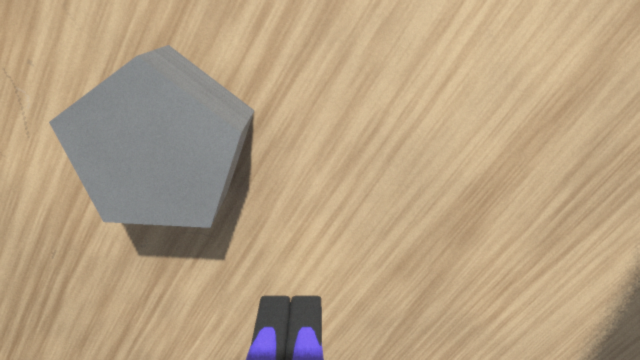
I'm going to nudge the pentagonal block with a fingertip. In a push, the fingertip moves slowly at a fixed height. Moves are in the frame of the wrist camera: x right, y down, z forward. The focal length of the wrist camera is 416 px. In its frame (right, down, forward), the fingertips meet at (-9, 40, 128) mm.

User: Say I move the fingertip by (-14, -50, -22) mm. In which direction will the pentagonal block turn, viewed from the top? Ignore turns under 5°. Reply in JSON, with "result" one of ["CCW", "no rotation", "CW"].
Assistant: {"result": "CCW"}

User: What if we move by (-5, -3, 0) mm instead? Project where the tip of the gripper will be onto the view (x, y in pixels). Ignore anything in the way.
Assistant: (275, 300)
